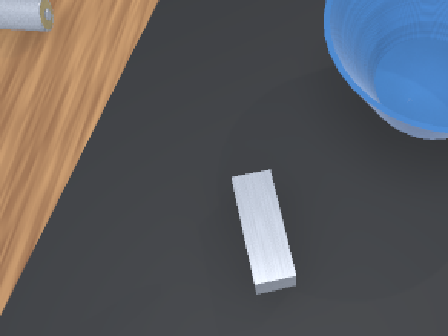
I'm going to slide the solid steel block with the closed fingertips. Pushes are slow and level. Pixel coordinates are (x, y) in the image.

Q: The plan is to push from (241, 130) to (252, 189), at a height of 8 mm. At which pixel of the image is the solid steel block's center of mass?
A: (263, 231)

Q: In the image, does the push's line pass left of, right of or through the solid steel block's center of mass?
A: Through it

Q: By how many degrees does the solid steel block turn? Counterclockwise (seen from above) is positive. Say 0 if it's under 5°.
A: 0
